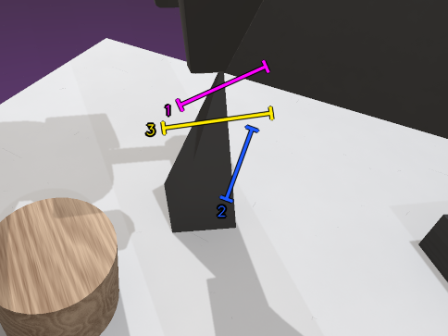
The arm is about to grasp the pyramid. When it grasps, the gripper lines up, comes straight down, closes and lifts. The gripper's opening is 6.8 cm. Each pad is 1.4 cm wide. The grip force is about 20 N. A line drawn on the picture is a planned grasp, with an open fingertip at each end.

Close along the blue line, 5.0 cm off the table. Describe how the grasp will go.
It slips out as the fingers close.
